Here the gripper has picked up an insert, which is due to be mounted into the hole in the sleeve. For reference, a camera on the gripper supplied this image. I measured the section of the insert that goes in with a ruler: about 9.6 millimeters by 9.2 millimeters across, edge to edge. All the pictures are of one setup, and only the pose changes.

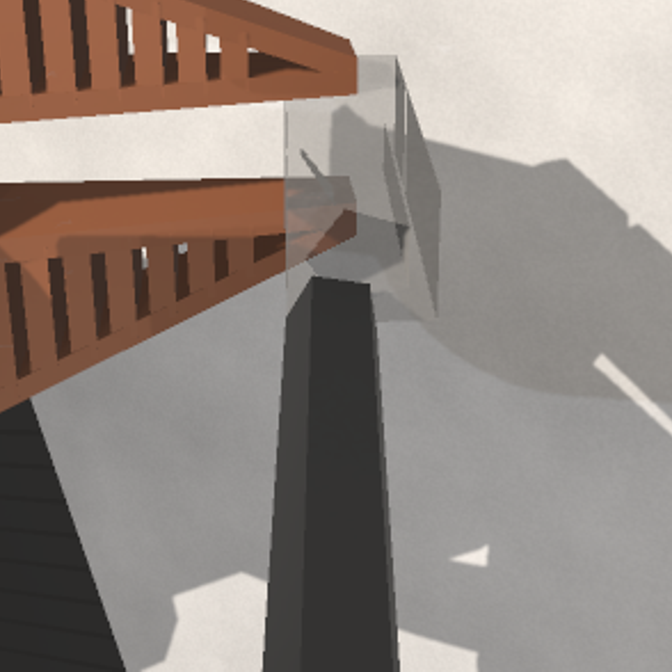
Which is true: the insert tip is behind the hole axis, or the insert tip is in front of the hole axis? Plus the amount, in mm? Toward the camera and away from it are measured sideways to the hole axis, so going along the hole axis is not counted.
5.5 mm behind

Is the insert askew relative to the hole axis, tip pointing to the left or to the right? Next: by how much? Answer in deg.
3° right

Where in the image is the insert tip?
(334, 312)

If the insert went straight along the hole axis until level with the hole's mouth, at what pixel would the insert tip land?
(333, 308)

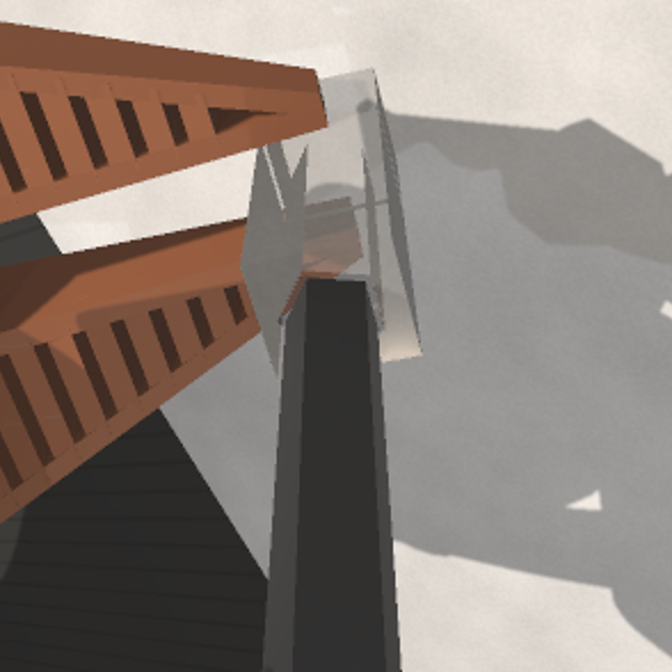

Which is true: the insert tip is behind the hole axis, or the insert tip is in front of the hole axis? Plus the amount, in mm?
0.1 mm in front

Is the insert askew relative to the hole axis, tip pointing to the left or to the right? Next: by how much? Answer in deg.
0°

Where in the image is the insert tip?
(333, 312)

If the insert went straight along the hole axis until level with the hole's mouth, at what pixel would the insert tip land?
(332, 311)

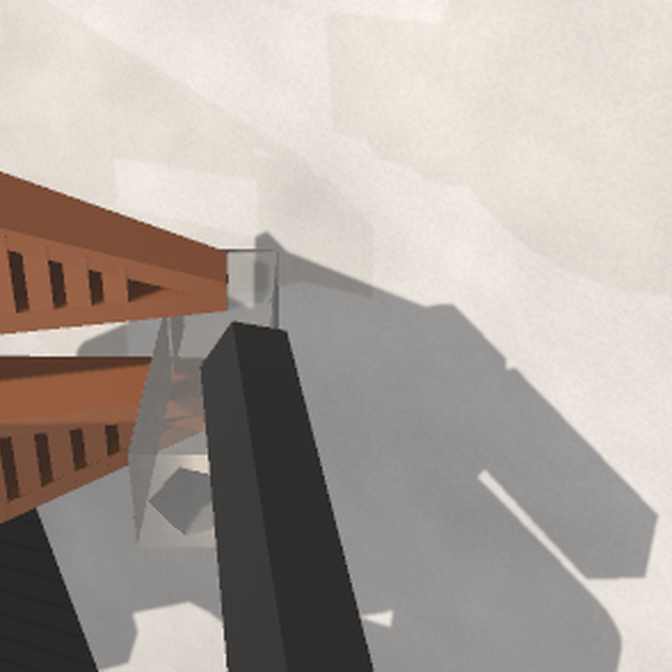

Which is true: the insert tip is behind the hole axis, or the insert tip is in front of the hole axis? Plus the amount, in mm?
28.9 mm in front

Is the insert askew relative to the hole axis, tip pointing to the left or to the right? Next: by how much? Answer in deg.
10° left

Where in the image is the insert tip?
(248, 360)

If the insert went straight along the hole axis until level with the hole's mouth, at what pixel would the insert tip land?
(254, 315)

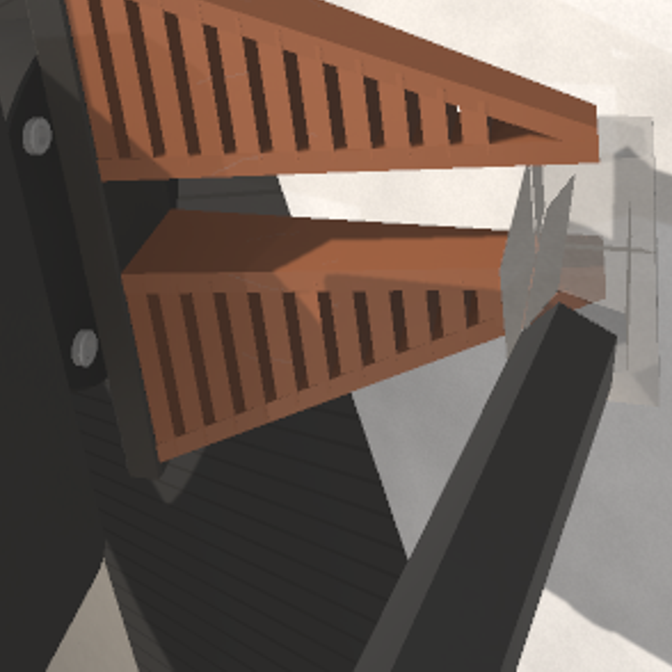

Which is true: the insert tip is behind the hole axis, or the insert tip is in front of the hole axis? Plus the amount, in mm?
3.9 mm in front

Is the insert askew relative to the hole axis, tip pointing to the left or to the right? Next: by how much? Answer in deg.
10° right

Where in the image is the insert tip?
(571, 347)

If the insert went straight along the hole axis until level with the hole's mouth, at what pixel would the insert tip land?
(576, 305)

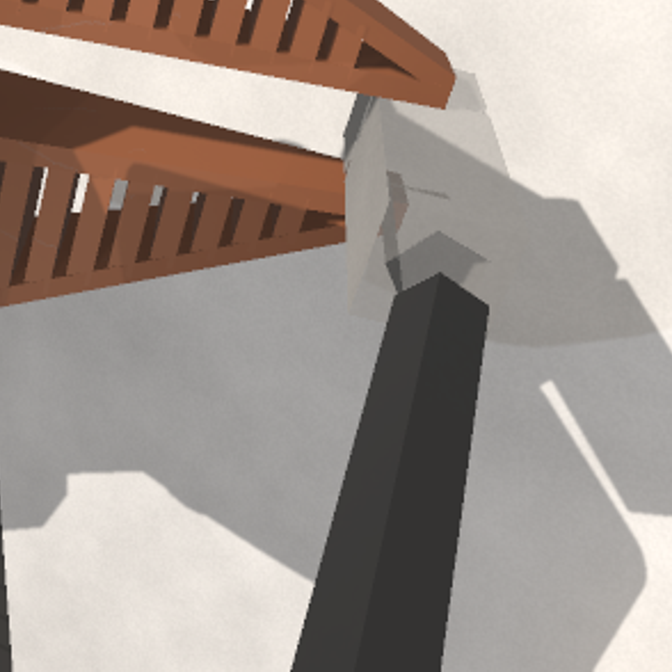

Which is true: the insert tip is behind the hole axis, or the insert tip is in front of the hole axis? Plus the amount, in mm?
0.7 mm in front

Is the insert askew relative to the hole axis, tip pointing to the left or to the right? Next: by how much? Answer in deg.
14° right

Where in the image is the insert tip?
(441, 313)

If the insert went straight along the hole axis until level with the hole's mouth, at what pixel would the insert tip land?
(434, 271)

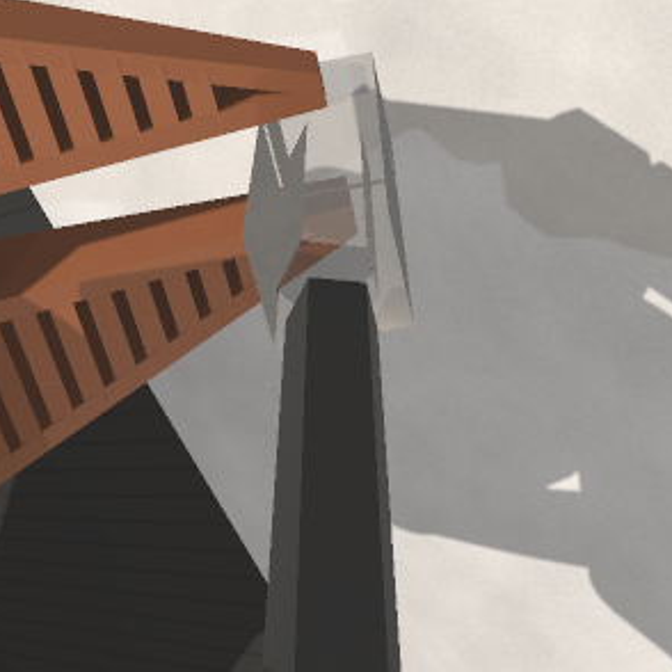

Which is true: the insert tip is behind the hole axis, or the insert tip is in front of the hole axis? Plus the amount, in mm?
0.4 mm behind

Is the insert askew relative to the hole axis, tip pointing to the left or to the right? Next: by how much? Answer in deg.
0°

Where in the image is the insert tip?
(333, 312)

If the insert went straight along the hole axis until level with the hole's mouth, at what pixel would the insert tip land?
(333, 284)

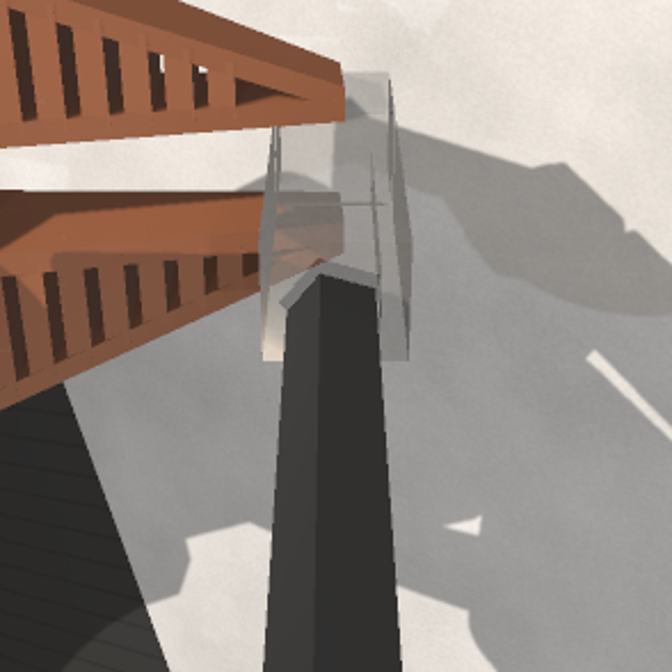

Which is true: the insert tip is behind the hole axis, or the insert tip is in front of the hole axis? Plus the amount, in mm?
0.0 mm

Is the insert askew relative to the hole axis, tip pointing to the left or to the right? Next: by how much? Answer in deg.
0°

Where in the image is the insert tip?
(335, 312)

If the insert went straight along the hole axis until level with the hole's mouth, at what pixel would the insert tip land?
(335, 303)

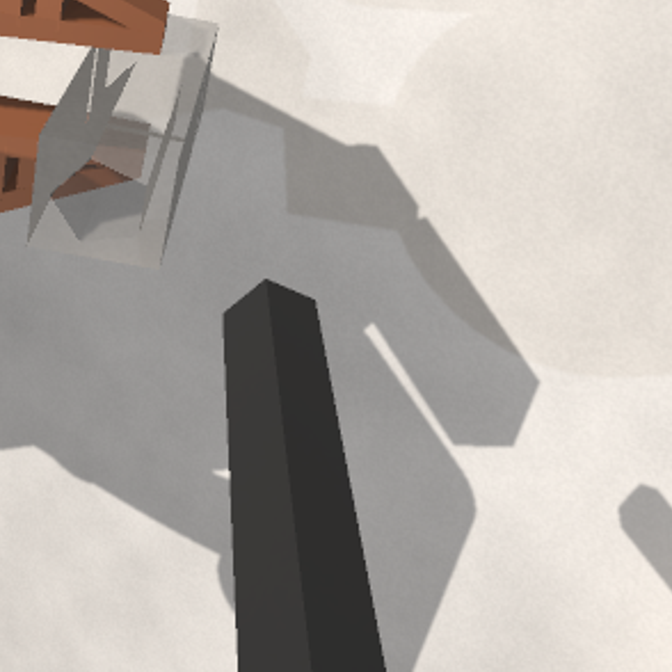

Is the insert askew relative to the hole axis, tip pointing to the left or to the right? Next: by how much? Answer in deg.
7° left

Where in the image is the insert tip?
(270, 319)

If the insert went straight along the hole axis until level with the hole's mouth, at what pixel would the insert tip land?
(277, 243)
